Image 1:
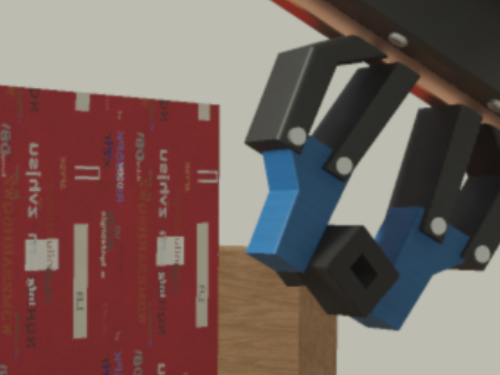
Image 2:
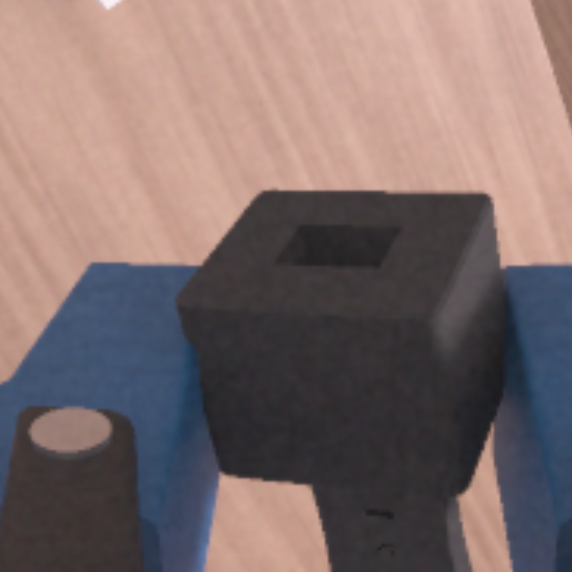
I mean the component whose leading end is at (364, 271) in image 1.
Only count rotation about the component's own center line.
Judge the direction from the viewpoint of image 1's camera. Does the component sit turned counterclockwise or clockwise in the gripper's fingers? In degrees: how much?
18 degrees clockwise

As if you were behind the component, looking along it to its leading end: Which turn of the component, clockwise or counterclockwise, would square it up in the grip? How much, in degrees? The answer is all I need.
18 degrees clockwise

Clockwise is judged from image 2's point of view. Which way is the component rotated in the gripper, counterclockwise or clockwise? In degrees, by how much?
18 degrees clockwise
